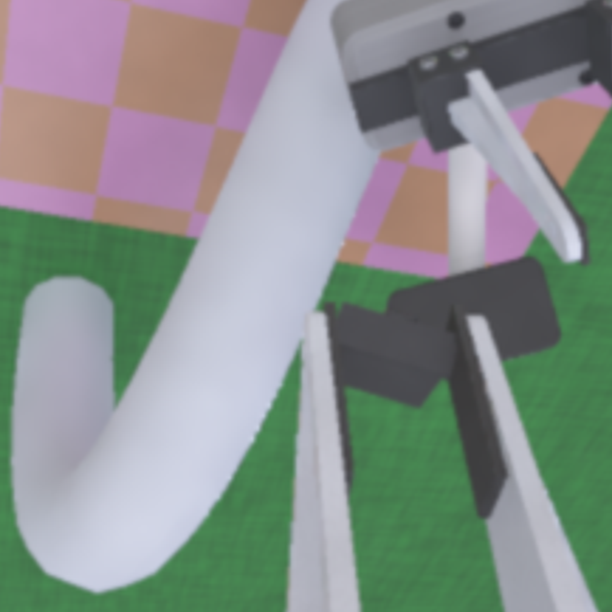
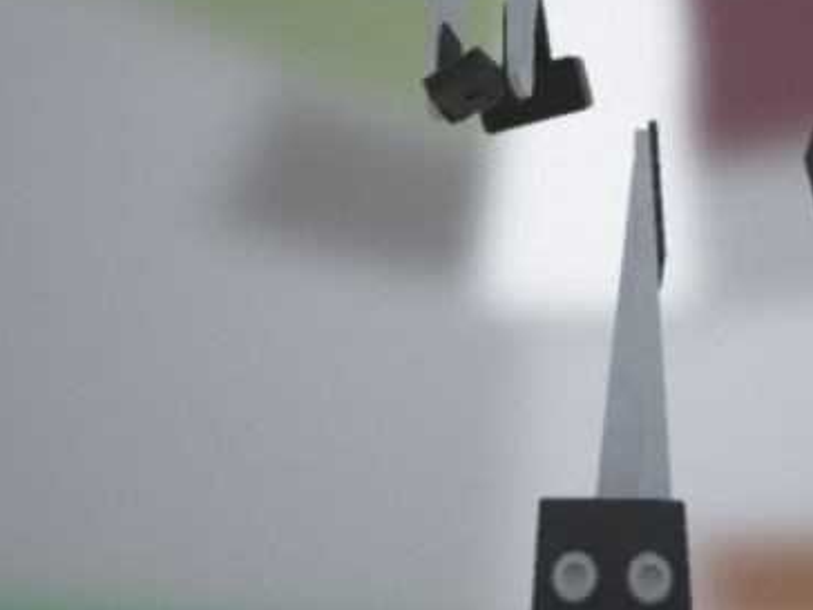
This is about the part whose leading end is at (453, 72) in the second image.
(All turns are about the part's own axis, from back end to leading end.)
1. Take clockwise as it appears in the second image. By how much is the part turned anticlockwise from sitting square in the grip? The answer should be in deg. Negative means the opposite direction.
17
